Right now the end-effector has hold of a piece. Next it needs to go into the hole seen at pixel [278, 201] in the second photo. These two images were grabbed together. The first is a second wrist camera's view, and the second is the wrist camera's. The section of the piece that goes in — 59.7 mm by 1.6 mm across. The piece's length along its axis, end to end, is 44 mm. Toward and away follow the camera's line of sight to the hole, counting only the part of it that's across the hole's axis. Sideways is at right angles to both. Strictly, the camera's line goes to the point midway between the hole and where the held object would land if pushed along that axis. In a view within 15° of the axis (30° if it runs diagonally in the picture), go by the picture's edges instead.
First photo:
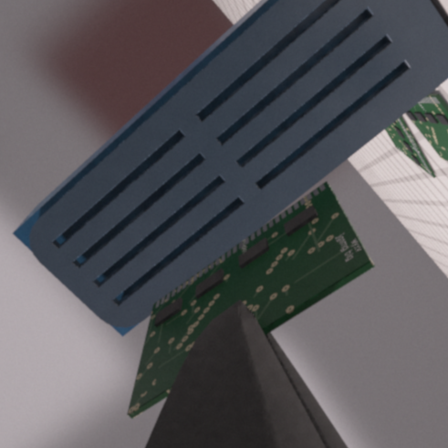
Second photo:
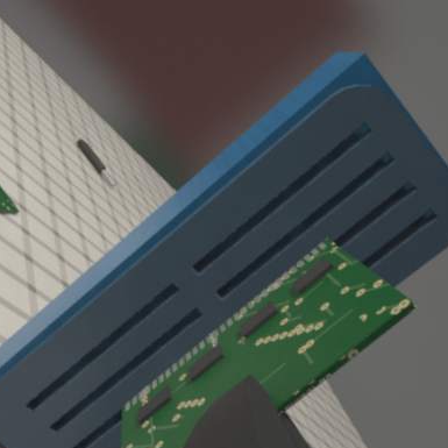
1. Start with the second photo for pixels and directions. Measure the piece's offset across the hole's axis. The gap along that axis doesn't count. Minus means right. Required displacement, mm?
-22.8 mm
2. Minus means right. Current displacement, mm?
22.8 mm
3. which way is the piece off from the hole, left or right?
left
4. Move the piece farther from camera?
No
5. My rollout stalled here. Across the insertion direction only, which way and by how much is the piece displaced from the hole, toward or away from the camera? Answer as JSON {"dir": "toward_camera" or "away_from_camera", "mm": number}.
{"dir": "away_from_camera", "mm": 12.0}
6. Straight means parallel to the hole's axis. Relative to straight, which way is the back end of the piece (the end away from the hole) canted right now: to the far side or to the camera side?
Camera side
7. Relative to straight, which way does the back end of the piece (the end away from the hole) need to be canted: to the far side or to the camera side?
Far side
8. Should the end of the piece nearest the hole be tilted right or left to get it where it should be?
right
